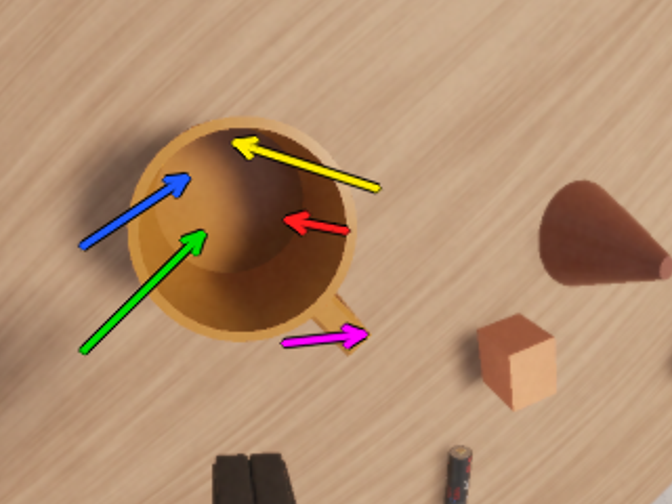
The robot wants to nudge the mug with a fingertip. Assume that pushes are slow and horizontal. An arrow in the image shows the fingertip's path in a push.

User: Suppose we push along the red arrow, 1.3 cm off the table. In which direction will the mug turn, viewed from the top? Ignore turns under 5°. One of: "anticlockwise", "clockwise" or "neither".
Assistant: neither
